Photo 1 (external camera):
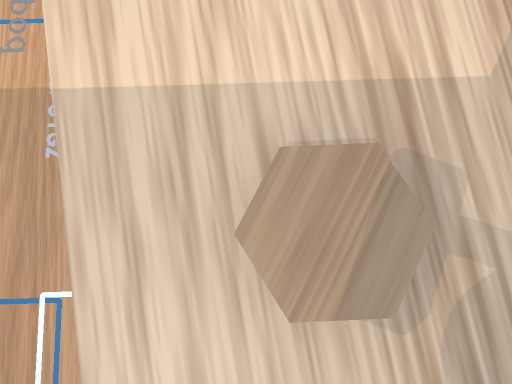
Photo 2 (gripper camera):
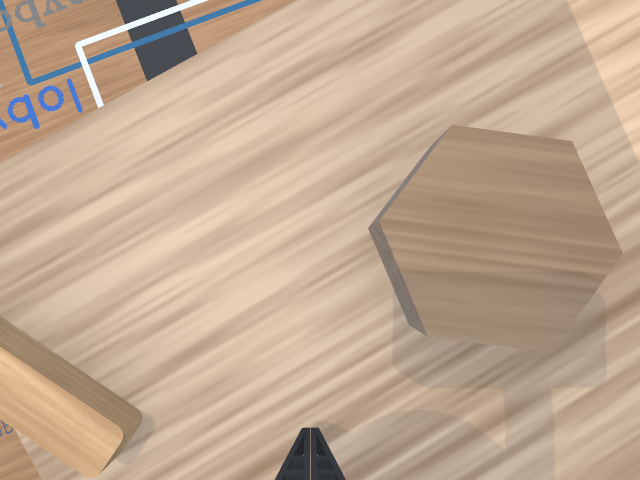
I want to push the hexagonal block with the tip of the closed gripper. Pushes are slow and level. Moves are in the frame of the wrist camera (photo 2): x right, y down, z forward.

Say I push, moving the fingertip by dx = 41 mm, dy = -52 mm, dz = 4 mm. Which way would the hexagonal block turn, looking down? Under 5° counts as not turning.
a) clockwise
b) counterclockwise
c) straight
c

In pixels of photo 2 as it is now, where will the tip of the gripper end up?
(425, 284)
